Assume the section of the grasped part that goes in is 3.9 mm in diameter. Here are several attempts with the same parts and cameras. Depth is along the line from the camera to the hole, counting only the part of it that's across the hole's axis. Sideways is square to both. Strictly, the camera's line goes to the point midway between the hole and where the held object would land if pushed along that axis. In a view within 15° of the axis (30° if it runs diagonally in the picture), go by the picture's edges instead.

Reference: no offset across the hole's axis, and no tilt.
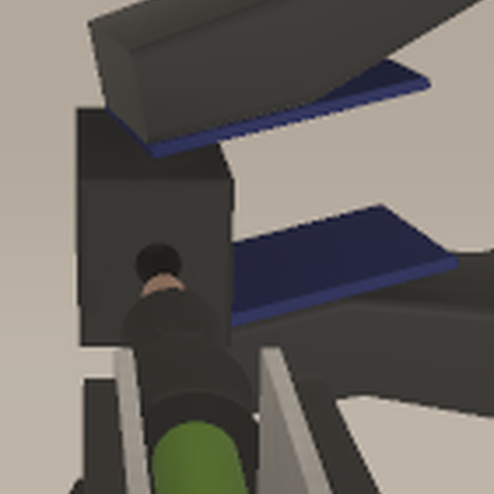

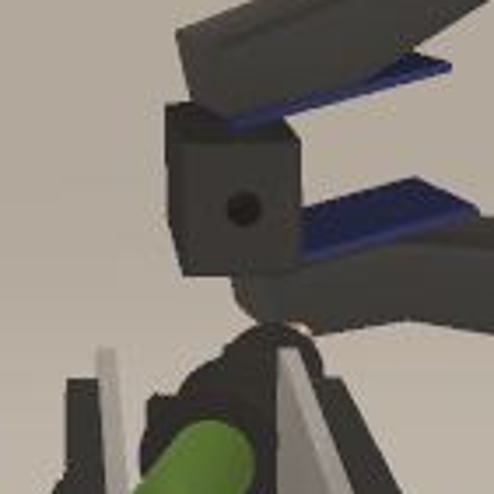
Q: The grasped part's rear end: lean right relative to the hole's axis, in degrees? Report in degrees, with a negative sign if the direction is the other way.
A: -14.8

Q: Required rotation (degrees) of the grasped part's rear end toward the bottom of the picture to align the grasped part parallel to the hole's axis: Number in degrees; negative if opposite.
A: +2.9

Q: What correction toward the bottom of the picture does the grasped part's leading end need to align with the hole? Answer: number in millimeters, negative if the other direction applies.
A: 0

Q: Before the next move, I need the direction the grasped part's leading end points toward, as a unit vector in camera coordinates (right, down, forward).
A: [0.27, -0.16, 0.95]

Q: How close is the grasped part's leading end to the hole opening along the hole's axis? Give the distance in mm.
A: Can't tell exactly from nearly end-on: roughly 50 to 74 mm. A look from the side would help.

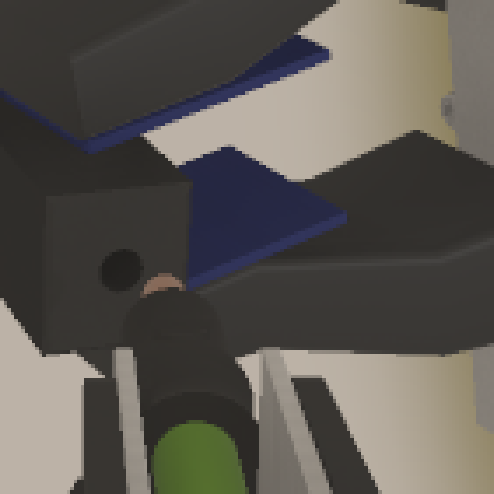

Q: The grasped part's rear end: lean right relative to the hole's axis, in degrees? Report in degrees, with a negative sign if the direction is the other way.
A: -8.8

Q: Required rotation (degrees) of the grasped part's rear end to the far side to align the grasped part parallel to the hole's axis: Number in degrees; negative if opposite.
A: +18.3

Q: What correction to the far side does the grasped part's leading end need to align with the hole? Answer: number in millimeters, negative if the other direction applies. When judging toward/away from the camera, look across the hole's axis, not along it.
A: +1

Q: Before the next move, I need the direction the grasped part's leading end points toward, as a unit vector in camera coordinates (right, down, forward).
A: [0.01, -0.27, 0.96]

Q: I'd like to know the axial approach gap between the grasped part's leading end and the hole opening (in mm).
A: 10 mm

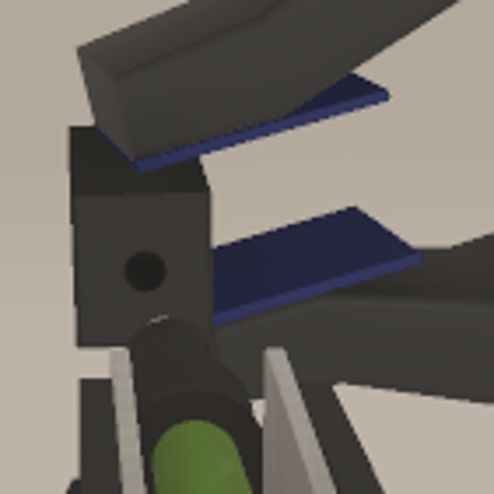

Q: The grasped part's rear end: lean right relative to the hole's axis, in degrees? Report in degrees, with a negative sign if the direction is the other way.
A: +1.0

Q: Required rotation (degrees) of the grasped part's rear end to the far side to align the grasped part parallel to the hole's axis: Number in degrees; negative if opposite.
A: +5.5

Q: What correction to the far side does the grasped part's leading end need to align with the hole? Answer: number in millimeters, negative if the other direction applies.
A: +1

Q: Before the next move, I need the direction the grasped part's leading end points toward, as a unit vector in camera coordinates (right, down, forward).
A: [0.01, -0.17, 0.99]

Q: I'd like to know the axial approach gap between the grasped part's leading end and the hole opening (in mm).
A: 27 mm

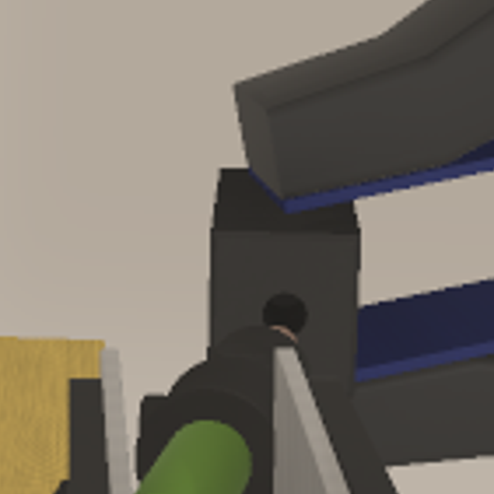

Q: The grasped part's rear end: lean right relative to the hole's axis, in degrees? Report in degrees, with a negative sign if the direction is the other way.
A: -6.8

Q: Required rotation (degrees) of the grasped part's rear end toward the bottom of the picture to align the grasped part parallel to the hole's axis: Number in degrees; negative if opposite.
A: +3.4

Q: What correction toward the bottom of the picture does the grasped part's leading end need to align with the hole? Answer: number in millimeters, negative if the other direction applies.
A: +1

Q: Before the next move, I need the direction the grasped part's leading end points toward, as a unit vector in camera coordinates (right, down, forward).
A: [0.24, -0.15, 0.96]

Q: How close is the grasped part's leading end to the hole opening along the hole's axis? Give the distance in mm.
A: Can't tell exactly from nearly end-on: roughly 7 to 27 mm. A look from the side would help.

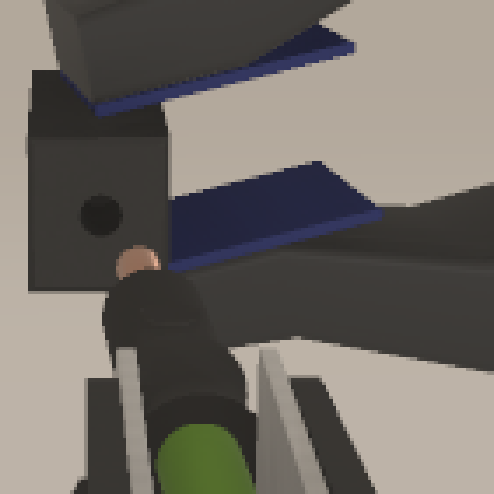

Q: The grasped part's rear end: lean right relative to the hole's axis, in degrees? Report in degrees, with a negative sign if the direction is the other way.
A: +3.7

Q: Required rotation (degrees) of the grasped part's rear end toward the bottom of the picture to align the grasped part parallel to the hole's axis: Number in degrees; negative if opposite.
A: -2.6

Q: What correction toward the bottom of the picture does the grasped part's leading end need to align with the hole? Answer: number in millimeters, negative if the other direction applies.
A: +2

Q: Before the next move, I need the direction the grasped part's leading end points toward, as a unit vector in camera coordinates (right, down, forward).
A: [-0.05, -0.33, 0.94]

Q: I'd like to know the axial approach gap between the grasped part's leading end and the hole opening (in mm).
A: 26 mm

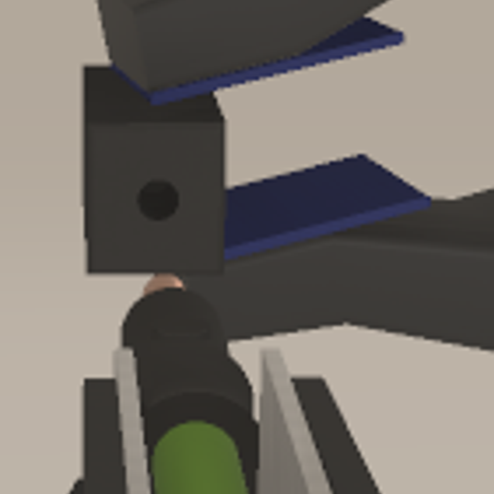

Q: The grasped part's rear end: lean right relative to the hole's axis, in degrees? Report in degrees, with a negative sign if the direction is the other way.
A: 0.0

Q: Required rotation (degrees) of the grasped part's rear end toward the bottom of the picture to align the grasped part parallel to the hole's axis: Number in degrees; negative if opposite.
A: 0.0

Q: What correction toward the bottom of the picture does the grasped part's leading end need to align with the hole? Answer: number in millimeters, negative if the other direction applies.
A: -1

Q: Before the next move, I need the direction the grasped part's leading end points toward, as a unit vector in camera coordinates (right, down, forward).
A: [0.01, -0.27, 0.96]

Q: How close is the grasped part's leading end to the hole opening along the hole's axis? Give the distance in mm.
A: Can't tell exactly from nearly end-on: roughly 20 to 41 mm. A look from the side would help.

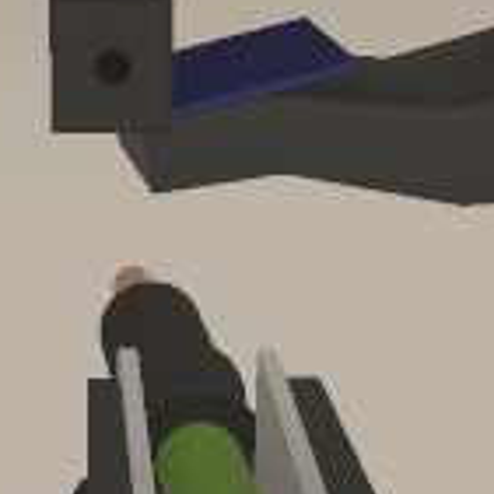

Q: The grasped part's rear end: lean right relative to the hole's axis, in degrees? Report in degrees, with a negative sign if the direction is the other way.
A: +4.6

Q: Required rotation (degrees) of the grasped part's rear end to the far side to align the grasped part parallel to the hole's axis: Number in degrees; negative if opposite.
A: +4.0

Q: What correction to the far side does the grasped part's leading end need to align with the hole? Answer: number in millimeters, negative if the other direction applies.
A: -4

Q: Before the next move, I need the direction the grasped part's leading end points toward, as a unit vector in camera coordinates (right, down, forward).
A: [-0.06, -0.29, 0.96]

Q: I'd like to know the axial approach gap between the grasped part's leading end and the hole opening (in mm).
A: 61 mm
